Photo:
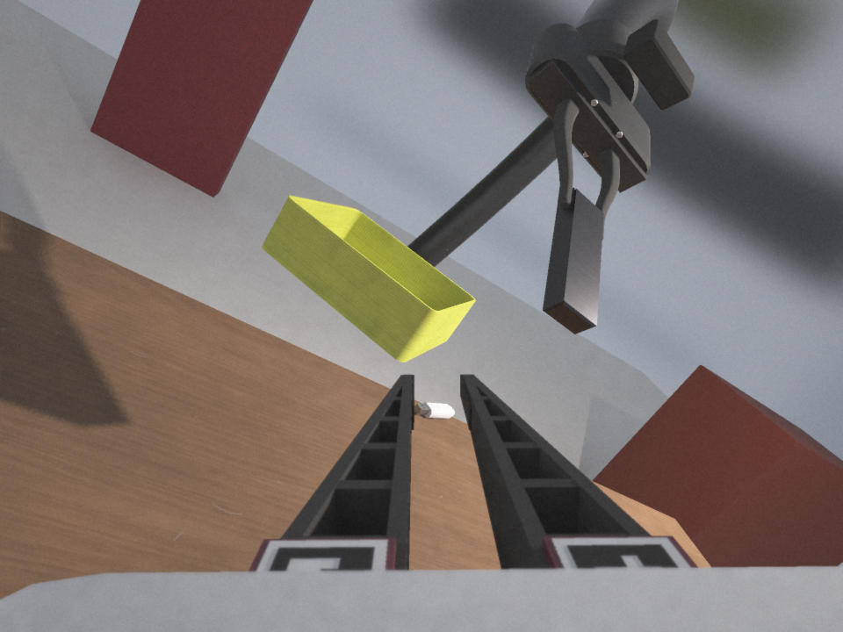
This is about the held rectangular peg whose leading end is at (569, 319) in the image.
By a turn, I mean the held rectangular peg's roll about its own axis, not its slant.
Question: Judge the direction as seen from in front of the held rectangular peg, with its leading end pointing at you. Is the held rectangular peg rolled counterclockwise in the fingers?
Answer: yes
